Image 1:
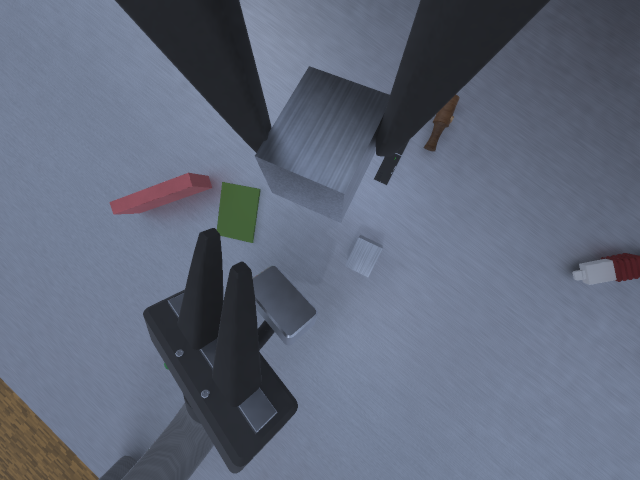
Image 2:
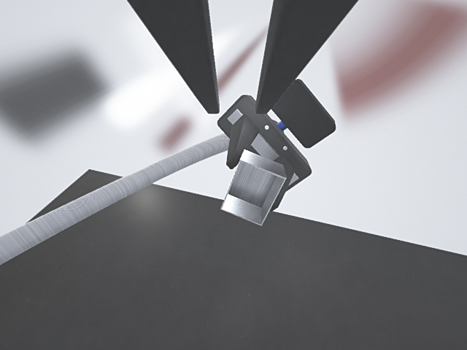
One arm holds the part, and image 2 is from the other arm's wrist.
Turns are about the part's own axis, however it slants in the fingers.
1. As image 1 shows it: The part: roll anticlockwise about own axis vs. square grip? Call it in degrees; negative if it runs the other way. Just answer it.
-26
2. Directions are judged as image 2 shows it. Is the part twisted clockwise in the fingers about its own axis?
no
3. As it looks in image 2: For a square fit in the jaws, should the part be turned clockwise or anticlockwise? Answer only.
clockwise
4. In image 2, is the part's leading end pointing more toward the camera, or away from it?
toward
